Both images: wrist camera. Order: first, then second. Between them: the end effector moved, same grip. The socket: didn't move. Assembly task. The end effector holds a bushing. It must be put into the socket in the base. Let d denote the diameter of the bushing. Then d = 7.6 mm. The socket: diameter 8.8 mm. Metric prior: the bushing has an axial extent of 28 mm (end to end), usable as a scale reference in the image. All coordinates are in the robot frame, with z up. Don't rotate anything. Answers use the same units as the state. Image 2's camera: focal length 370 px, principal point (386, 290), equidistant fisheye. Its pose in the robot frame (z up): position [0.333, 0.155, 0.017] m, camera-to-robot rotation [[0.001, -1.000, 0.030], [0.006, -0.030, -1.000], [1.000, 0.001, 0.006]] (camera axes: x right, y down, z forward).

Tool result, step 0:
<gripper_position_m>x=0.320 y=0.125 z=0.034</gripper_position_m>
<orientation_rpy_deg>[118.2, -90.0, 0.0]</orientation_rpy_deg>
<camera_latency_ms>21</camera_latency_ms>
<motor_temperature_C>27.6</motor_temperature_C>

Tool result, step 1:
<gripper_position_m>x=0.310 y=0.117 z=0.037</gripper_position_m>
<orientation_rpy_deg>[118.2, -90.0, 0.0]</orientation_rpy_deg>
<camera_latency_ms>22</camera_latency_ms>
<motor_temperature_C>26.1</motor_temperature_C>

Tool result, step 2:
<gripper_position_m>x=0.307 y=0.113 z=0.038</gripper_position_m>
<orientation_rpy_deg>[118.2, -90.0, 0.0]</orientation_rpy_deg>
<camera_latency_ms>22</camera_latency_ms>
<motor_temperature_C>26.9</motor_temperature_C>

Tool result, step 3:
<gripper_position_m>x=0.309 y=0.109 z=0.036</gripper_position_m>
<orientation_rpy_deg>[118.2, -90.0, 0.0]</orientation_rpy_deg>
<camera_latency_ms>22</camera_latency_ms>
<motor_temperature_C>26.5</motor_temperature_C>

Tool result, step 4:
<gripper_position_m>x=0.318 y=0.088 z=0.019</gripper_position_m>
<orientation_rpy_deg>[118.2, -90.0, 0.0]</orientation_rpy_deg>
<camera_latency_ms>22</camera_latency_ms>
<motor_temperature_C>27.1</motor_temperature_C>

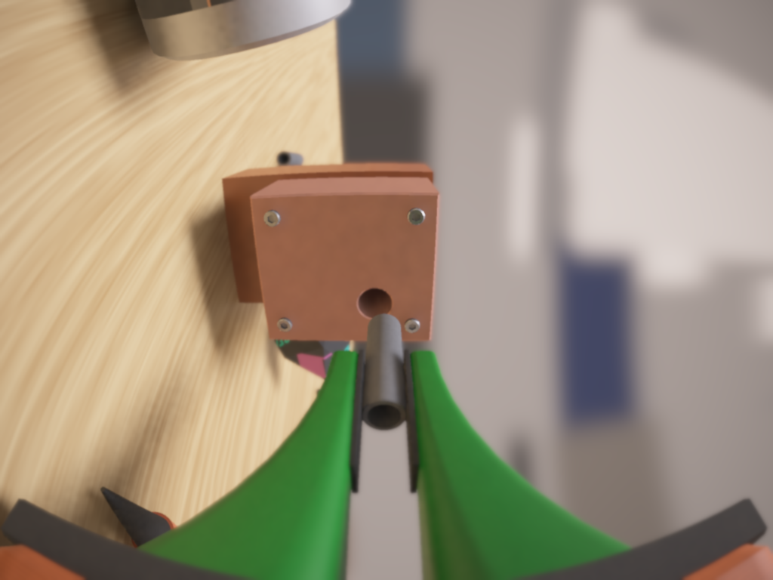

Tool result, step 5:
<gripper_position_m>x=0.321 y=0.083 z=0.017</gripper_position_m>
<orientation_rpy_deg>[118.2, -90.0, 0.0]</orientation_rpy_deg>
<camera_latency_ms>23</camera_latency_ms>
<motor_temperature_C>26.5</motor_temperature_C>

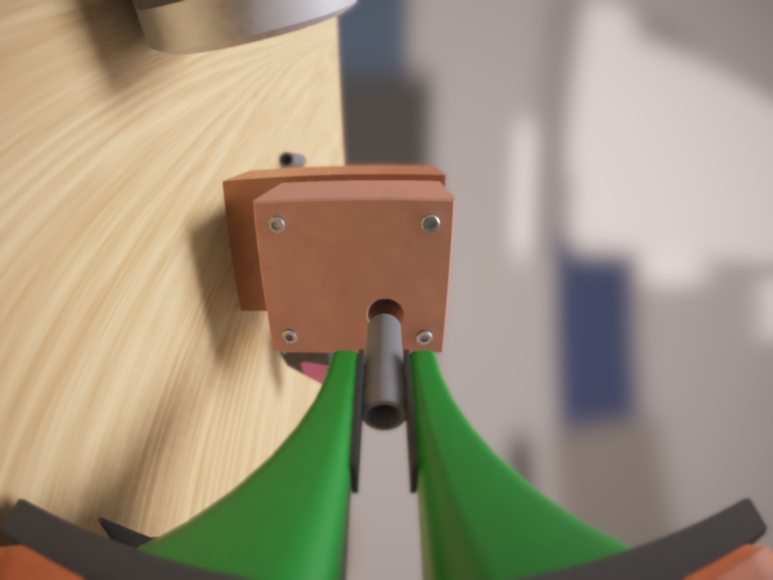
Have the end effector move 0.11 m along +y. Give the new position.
x=0.321 y=0.193 z=0.017

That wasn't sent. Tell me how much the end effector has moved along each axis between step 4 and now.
x=0.003 y=-0.005 z=-0.002

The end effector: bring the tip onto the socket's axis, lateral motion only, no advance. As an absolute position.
x=0.321 y=0.083 z=0.017

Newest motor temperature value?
26.5 C
